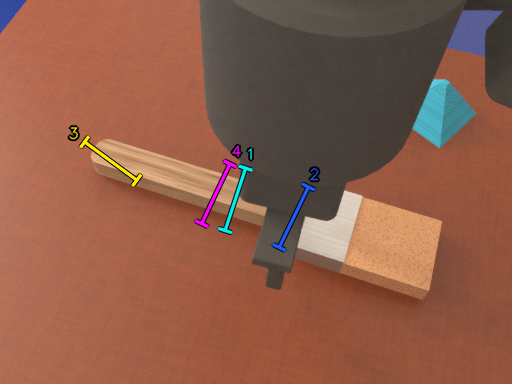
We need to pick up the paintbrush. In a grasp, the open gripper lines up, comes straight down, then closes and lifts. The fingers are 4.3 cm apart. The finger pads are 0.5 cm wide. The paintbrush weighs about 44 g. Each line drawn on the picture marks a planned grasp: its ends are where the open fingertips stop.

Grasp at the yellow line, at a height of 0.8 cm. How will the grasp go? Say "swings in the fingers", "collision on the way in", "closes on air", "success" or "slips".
collision on the way in
